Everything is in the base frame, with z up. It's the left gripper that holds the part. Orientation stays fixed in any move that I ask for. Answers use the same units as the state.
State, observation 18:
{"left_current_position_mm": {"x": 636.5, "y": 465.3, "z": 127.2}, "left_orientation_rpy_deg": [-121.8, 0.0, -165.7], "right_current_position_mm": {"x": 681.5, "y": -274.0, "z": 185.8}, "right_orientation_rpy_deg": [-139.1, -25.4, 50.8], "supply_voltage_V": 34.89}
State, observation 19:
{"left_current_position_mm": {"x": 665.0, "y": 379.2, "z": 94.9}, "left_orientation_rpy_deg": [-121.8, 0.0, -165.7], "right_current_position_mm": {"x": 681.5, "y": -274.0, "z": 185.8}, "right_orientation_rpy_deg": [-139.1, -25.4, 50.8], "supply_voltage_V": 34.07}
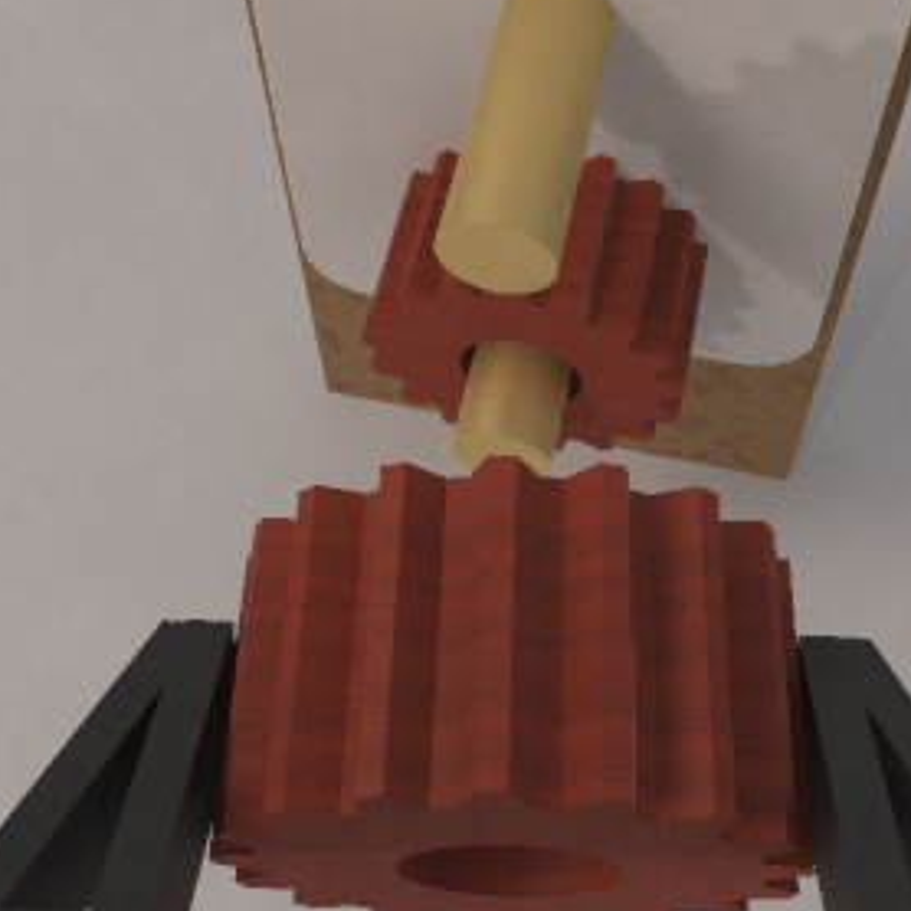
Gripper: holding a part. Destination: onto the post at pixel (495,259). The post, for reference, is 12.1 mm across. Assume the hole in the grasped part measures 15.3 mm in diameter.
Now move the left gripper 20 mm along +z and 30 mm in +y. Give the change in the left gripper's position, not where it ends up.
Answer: {"x": 0.0, "y": 30.0, "z": 20.0}
